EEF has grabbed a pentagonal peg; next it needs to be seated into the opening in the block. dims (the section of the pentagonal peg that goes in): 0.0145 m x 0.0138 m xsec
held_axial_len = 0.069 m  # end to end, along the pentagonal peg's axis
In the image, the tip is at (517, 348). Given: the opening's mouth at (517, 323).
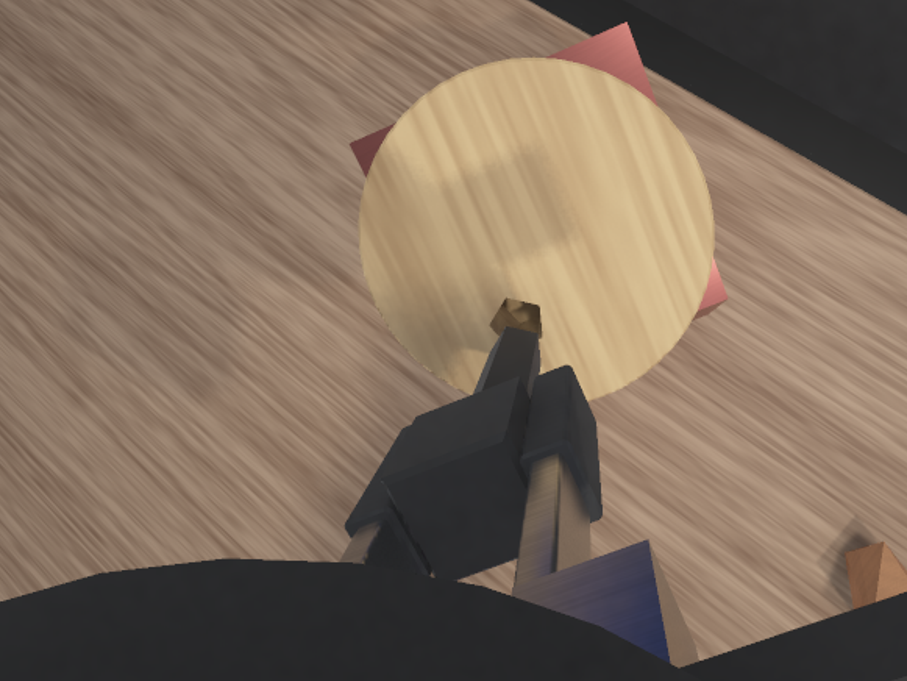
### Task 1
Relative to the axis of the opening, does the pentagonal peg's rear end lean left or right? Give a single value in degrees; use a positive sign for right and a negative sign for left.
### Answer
0

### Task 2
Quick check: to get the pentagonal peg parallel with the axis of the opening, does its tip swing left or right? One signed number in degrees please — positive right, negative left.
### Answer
0

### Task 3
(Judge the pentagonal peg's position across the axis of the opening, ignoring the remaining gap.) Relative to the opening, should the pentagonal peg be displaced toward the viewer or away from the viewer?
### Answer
Toward the viewer

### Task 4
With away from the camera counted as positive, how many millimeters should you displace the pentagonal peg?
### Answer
-3.2 mm

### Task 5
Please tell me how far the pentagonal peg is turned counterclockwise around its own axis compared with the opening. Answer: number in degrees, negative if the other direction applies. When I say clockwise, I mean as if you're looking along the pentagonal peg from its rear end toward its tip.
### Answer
0

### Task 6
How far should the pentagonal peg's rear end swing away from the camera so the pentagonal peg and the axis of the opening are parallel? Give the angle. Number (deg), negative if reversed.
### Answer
0
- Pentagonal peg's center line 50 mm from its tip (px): (489, 448)
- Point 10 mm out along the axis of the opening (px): (514, 335)
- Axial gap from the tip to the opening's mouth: 10.9 mm
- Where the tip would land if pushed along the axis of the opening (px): (521, 335)
